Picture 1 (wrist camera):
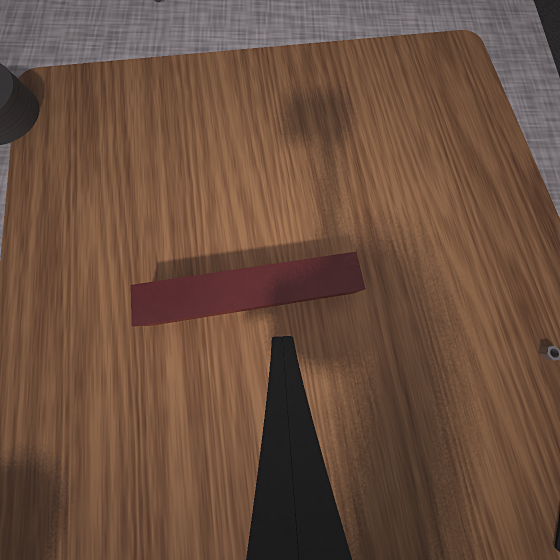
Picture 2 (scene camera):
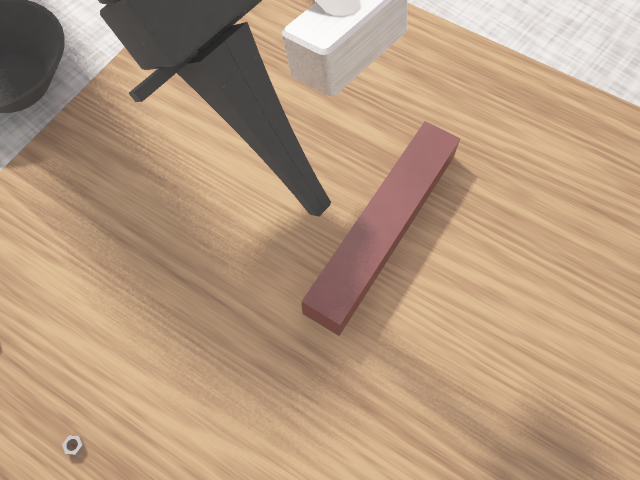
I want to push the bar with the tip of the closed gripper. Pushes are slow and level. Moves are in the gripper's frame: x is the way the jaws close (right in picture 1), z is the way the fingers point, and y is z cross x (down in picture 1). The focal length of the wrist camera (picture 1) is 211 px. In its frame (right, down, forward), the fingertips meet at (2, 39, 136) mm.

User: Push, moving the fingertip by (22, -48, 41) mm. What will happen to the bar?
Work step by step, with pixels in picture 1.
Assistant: The push goes from (282, 340) to (311, 246).
In picture 1, it goes mostly up.
The center of mass is at (251, 289).
The push's line passes right of the center of mass.
Pushing up, right of the center of mass, turns it counterclockwise.
Answer: It slides, and turns counterclockwise by about 25° (seen from above).
